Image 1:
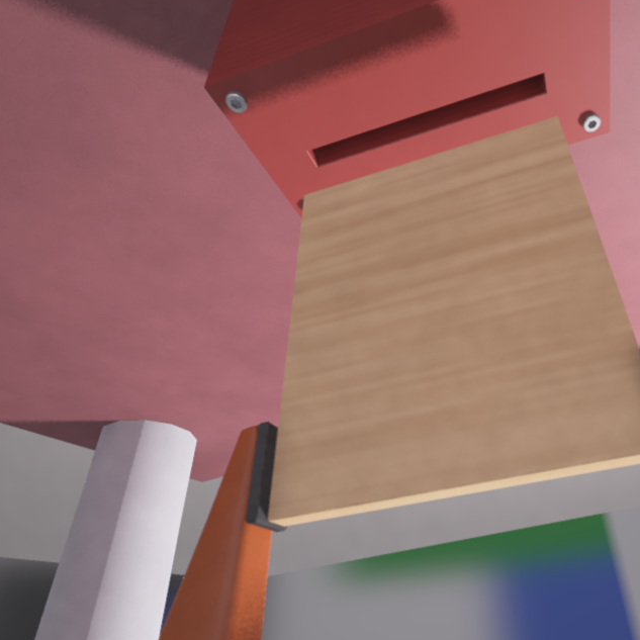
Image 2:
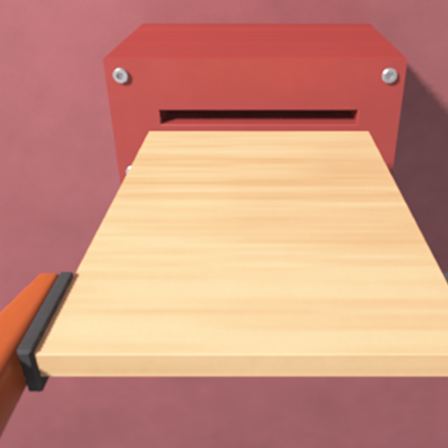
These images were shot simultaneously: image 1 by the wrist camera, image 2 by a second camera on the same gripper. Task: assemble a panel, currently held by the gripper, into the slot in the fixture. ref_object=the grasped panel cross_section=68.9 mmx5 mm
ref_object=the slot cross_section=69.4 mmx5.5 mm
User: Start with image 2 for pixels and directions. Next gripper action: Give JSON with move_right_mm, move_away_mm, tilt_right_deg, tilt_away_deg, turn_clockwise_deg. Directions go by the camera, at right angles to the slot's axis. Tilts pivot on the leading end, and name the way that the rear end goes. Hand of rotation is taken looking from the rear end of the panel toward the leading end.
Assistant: {"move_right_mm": 0.0, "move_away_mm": 0.2, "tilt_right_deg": 0, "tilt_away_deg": 0, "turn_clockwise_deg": 0}
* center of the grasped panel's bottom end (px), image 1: (427, 165)
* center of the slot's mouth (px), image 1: (423, 123)
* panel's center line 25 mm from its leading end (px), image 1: (434, 232)
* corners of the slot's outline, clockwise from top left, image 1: (307, 151), (543, 73), (546, 93), (317, 166)
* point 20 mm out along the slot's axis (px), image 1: (427, 167)
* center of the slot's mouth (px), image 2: (258, 117)
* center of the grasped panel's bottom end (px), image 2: (258, 138)
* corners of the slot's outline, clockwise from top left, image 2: (159, 110), (358, 110), (356, 124), (161, 124)
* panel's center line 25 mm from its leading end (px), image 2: (258, 176)
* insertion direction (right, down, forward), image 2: [0.00, -0.43, 0.90]
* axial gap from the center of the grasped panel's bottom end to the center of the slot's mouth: 19 mm
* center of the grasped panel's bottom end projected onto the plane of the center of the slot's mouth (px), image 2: (258, 116)
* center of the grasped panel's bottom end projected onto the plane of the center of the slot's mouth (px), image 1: (423, 123)
